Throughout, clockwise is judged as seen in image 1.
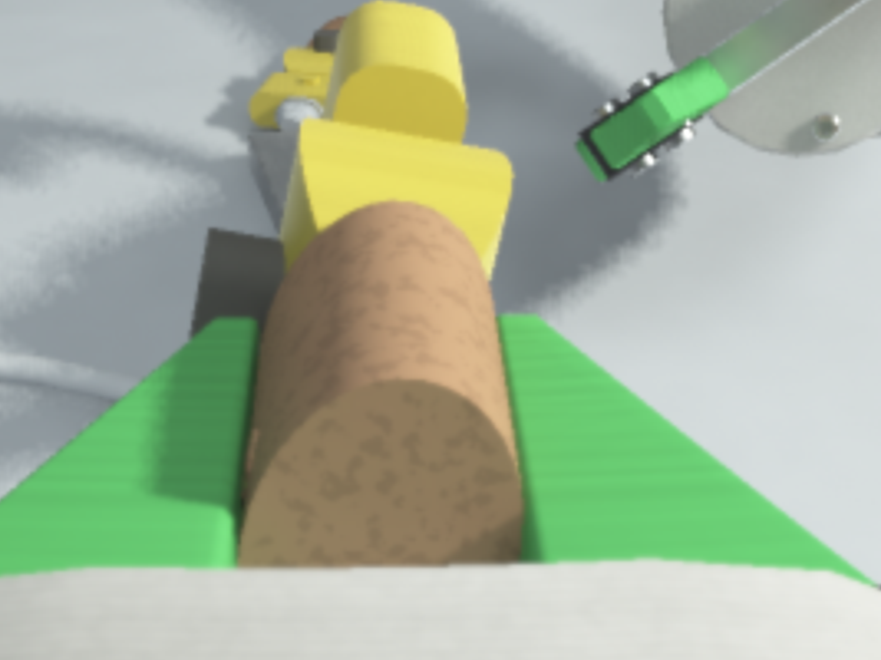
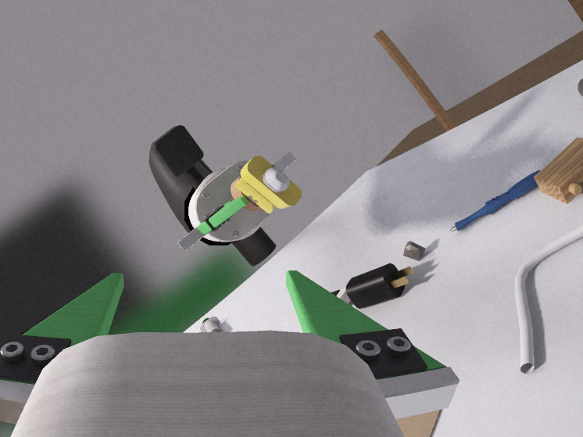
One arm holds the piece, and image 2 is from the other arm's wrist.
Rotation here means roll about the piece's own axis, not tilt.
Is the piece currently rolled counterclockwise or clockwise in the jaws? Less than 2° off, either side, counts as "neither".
Clockwise

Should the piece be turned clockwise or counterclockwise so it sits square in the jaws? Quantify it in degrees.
Counterclockwise, 12°
